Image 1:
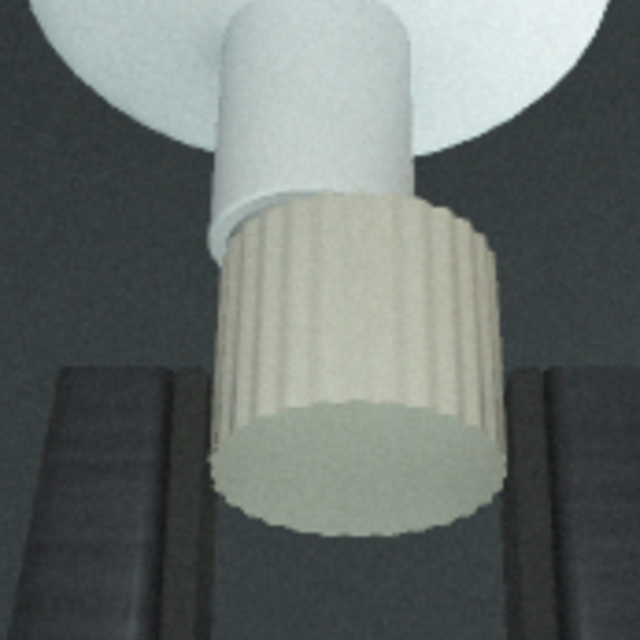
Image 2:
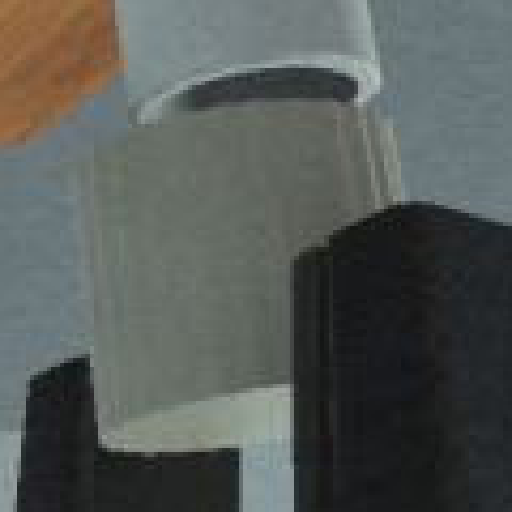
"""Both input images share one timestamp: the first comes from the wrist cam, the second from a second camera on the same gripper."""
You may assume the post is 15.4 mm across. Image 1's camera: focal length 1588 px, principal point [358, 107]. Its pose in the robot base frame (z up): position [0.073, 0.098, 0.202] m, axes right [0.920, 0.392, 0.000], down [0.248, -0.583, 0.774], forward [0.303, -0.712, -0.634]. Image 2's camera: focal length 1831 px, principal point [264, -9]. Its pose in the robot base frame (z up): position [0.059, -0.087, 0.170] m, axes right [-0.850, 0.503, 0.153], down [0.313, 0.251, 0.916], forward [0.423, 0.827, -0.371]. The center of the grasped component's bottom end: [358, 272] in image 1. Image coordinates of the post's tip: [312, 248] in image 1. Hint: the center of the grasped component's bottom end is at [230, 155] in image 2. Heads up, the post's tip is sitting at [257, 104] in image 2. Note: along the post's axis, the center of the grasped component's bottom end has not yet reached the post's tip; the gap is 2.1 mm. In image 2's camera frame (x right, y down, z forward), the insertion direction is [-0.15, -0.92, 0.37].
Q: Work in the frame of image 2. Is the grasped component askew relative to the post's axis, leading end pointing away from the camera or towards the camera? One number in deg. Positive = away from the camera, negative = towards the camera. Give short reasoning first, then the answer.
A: Leading end at [230, 155]
10 mm back along its center line: [255, 314]
If it were straight, that would be at [255, 314]
The difference has a component of 0.0 px towards the camera
At about 3.52 px/mm, that's 0.0 / 3.52 = 0.0 mm
Its back end leans asin(0.0 / 10) = 0° that way
=> 0
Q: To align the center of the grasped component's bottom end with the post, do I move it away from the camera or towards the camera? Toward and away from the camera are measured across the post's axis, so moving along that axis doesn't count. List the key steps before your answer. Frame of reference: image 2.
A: Image 2: leading end at [230, 155], post at [257, 104]
Image 1: leading end at [358, 272], post at [312, 248]
Let g be the gap along the axis, d the offset away from image 2's camera, and s the offset to the right in image 2
s ≈ -2.1 mm
In image 2 it looks 2.9 mm out along the axis: 0.95 g + 0.31 d = 2.9
In image 1 it looks 3.4 mm across the axis (right is positive): 0.76 d - 0.65 s = 3.4
Solving: g = 2.2 mm, d = 2.7 mm
=> Towards
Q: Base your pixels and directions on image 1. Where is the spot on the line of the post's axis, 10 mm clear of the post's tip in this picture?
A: [309, 366]
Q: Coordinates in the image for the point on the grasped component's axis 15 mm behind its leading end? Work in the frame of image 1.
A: [358, 458]
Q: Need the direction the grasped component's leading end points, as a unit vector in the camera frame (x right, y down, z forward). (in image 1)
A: [0.00, -0.77, 0.63]
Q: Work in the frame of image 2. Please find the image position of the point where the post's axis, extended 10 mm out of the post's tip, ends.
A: [282, 264]
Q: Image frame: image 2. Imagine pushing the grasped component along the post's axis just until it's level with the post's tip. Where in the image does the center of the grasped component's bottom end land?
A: [225, 123]
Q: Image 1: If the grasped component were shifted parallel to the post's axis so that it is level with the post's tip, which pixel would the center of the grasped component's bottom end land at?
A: [358, 248]
